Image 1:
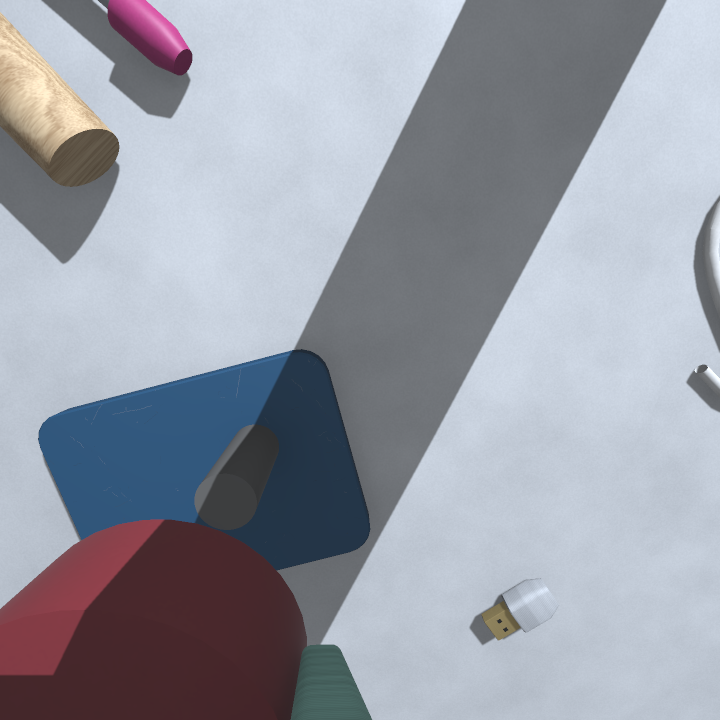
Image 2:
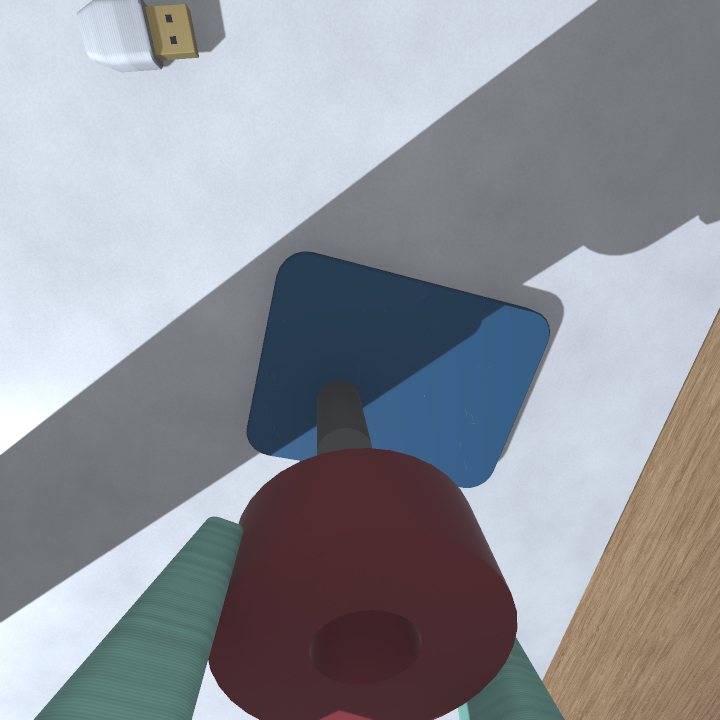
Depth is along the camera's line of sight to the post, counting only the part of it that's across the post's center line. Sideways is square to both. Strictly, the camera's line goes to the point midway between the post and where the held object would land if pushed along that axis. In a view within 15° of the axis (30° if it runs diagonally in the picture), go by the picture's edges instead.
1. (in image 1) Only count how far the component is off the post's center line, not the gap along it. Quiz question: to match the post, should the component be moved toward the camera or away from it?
Toward it
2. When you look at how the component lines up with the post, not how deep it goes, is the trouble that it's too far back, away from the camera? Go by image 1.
Yes
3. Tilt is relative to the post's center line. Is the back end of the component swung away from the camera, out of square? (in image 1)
No
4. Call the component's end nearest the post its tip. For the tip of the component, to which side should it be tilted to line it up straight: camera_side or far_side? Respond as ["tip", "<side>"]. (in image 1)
["tip", "camera_side"]
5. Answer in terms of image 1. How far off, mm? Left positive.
-3.3 mm
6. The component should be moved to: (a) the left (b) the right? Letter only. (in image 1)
a
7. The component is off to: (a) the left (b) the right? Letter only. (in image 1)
b
